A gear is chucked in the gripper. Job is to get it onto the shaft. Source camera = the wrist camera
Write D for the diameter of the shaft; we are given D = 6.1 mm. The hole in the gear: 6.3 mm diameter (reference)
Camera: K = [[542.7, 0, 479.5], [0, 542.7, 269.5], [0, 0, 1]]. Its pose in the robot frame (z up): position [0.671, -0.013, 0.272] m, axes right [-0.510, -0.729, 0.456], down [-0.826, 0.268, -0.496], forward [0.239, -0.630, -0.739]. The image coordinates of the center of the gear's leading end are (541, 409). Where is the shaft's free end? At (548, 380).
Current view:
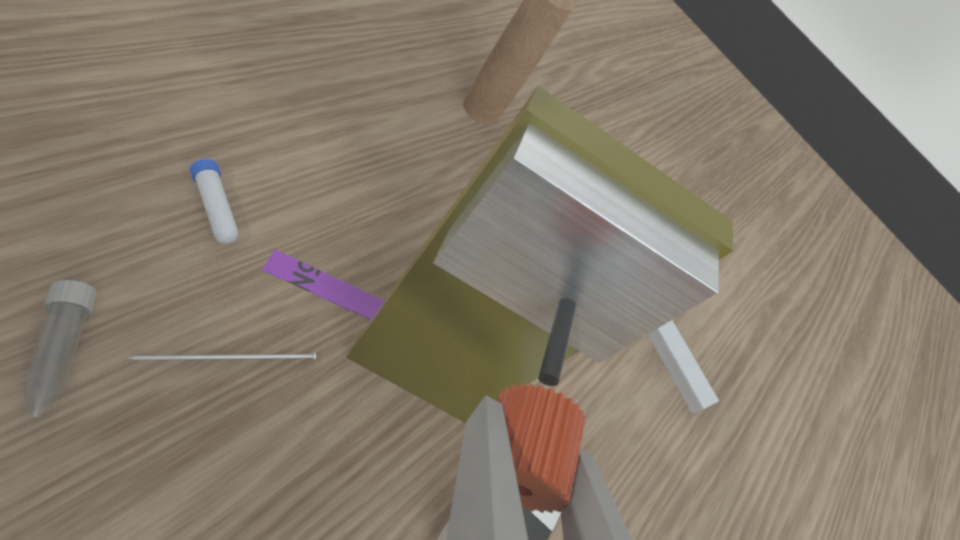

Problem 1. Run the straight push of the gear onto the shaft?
Yes. It's lined up and straight, so guide it straight on.
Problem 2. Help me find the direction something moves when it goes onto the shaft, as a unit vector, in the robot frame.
[0.59, -0.81, 0.00]
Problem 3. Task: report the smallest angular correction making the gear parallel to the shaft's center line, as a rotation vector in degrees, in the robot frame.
[0, 0, 0]
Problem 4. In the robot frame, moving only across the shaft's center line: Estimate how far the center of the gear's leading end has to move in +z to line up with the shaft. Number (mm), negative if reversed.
0
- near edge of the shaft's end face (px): (549, 374)
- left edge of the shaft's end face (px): (538, 377)
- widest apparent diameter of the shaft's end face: 21 px
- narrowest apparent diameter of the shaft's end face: 11 px
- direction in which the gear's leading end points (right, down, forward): [0.30, -0.70, 0.65]
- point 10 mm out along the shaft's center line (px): (540, 410)
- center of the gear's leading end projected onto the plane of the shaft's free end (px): (548, 380)
